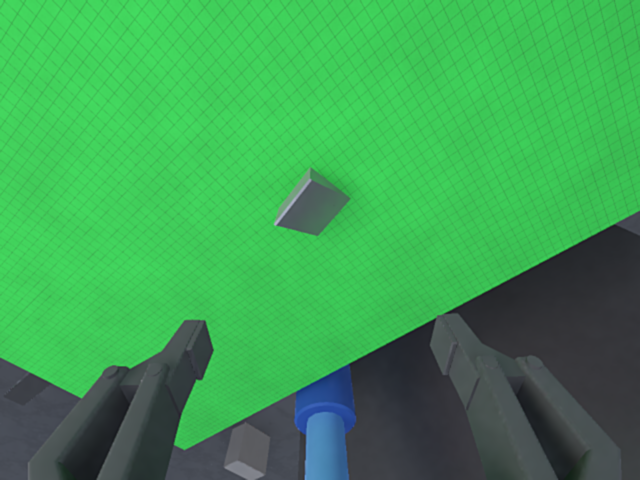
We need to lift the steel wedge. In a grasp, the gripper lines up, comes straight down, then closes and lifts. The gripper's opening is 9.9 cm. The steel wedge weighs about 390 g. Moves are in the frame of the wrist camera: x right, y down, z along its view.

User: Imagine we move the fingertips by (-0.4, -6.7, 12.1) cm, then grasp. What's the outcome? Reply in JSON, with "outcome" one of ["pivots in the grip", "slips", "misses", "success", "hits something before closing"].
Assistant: {"outcome": "slips"}

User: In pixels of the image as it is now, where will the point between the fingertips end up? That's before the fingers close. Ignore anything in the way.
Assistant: (316, 210)

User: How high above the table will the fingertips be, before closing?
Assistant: 2.5 cm

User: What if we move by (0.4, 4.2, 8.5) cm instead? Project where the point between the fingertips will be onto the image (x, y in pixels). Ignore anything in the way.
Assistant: (326, 351)

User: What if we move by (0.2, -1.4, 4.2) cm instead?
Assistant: (324, 285)

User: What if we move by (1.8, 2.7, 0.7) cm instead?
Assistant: (359, 385)

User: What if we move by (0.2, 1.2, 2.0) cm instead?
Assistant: (325, 342)
